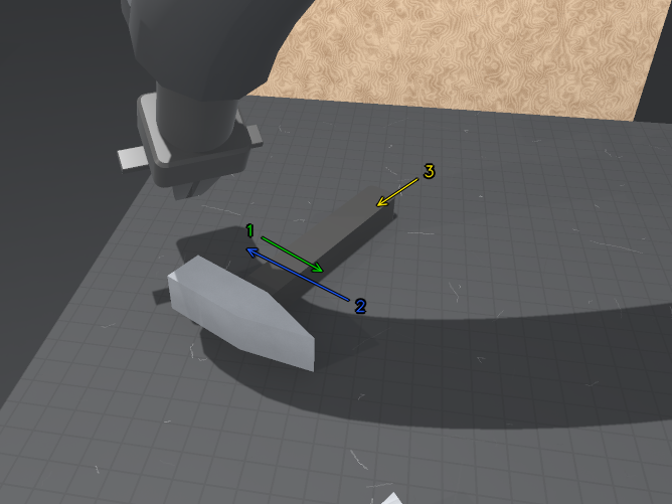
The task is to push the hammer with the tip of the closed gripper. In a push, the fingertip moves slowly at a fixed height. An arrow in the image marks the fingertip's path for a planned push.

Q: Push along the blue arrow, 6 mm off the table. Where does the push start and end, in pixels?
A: From [348, 300] to [247, 249]

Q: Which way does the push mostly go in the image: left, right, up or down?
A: left

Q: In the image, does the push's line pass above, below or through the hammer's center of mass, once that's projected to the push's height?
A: Above it

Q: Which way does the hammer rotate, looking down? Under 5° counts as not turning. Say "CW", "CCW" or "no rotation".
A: CCW
